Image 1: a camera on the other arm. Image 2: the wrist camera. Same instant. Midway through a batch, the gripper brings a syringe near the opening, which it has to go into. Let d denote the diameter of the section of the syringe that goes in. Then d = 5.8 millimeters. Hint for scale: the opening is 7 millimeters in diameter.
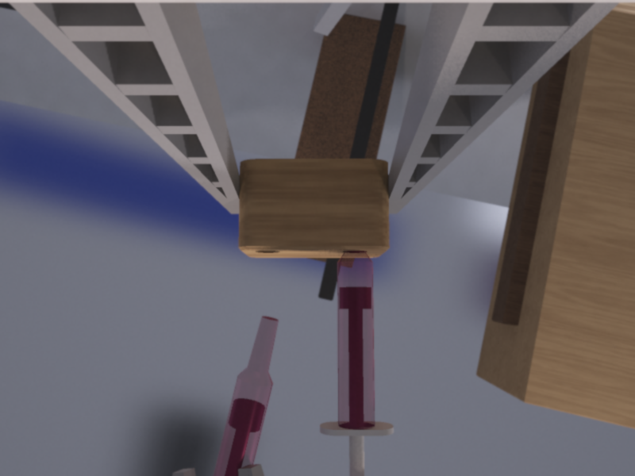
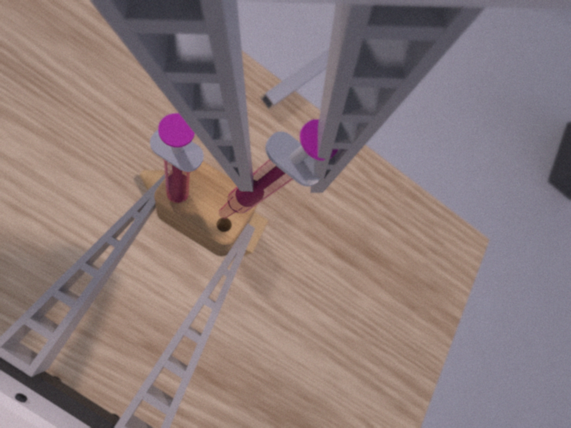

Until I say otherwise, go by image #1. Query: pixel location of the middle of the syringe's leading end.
(270, 318)
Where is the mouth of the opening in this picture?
(267, 251)
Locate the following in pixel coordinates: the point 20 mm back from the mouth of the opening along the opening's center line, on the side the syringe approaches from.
(266, 323)
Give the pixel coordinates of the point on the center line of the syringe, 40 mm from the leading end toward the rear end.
(235, 459)
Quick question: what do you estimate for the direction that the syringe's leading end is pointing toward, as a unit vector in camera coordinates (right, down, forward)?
[0.24, -0.97, 0.00]
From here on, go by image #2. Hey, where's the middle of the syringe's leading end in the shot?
(223, 213)
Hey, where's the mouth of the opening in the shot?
(224, 224)
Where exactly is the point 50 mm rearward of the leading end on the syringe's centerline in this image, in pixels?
(276, 172)
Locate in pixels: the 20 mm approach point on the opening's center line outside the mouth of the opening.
(228, 210)
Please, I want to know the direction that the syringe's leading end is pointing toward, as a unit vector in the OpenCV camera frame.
[-0.44, 0.26, 0.86]
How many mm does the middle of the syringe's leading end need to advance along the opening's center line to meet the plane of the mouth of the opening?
18.5 mm
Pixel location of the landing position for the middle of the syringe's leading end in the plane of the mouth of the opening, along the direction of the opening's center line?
(220, 225)
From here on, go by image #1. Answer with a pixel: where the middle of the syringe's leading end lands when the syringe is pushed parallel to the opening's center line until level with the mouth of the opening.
(270, 251)
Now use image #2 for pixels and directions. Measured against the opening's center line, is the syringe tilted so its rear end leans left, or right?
right
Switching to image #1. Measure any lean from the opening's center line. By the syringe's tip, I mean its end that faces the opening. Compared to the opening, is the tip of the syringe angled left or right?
Right.
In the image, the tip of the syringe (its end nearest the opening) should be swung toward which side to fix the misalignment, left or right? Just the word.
left
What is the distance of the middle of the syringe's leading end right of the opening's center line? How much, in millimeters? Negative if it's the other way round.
1.0
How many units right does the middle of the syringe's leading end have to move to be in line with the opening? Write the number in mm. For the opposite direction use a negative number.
-1.0
